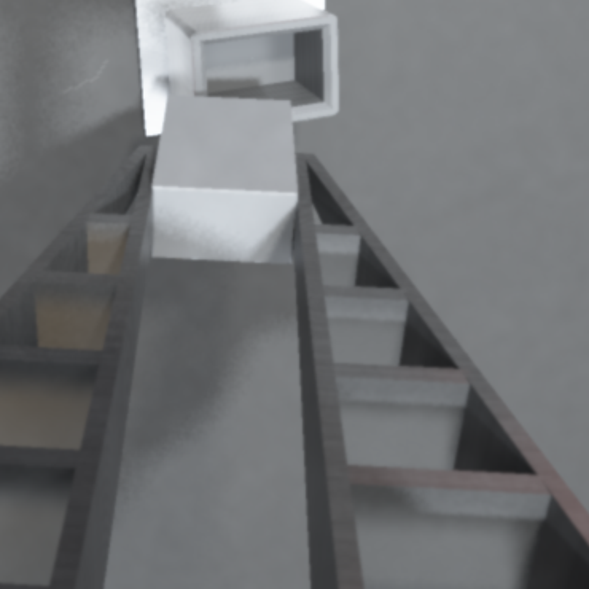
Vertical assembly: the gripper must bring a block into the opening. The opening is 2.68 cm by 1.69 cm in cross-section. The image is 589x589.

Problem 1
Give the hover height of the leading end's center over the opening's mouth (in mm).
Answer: 7
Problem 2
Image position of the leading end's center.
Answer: (227, 129)
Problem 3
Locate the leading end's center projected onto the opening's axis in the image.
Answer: (280, 85)
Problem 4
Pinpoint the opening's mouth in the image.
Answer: (268, 75)
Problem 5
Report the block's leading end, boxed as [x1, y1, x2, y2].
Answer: [166, 94, 290, 162]
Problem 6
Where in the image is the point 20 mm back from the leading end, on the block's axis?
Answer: (225, 183)
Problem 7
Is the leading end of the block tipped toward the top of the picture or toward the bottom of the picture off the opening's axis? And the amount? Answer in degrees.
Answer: 10.7° up
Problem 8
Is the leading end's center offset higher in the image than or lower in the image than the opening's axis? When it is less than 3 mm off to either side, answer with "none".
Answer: lower
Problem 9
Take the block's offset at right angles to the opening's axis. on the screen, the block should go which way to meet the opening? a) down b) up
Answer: b
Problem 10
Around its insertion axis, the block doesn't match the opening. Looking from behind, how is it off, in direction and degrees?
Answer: Clockwise by 3.7°
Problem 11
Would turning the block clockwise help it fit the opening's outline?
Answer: No.
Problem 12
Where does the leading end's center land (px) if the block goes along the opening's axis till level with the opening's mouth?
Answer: (217, 118)
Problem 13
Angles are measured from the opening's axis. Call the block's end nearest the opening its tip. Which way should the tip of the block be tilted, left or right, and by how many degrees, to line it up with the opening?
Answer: Left, 18.7 degrees
